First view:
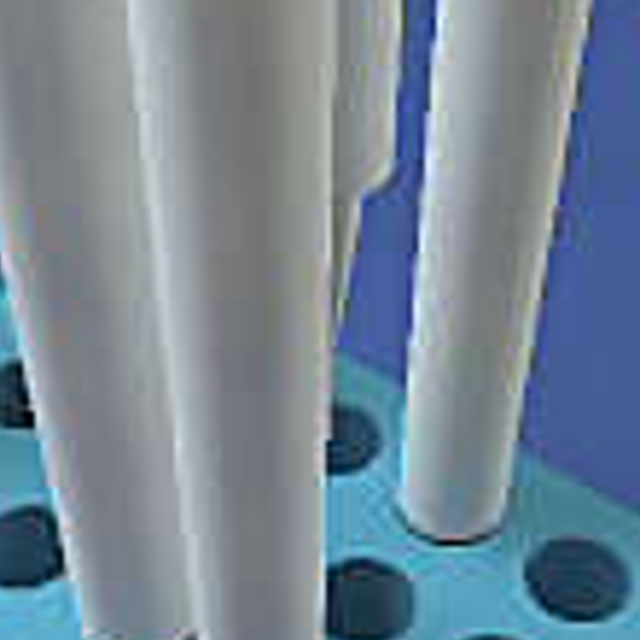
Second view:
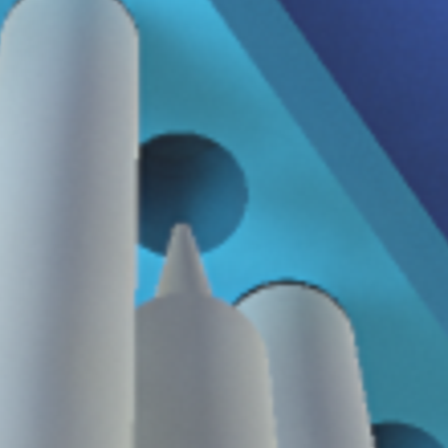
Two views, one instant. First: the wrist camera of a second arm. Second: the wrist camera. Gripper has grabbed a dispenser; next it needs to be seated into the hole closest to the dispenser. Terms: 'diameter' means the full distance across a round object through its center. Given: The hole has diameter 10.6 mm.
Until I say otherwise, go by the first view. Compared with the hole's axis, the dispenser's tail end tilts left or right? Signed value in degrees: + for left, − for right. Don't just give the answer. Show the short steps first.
Tip at (329, 348)
30 mm back along its center line: (333, 77)
If it were straight, that would be at (333, 77)
The difference has a component of 0.3 px left
At about 12.12 px/mm, that's 0.3 / 12.12 = 0.0 mm
Its tail end leans asin(0.0 / 30) = 0° that way
So: 0
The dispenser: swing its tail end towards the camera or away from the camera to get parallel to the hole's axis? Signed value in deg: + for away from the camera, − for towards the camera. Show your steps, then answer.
If it were straight, the dispenser would be seen about 47° from end-on
It's seen about 47° from end-on
Its tail end leans 47 - 47 = 0°
So: 0
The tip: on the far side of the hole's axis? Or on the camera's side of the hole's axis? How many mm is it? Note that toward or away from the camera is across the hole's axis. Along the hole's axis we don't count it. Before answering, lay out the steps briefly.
The first view: tip at (329, 348), hole at (333, 439)
The second view: tip at (182, 231), hole at (179, 195)
Let g be the gap along the axis, d the offset away from the first view's camera, and s the offset to the right in the first view
s ≈ -0.6 mm
In the first view it looks 8.9 mm out along the axis: 0.69 g + 0.73 d = 8.9
In the second view it looks 2.6 mm out along the axis: 0.38 g - 0.86 d + 0.33 s = 2.6
Solving: g = 11.1 mm, d = 1.7 mm
So: far side, 1.7 mm
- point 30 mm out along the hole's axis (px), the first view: (338, 203)
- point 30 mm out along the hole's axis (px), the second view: (184, 371)
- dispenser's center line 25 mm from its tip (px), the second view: (186, 390)
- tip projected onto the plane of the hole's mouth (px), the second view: (180, 173)
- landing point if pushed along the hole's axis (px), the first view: (327, 426)
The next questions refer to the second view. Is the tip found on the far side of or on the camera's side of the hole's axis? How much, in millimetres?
camera's side, 1.8 mm
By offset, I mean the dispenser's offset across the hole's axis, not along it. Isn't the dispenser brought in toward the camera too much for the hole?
Yes
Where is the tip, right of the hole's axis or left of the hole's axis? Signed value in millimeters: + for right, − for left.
0.1
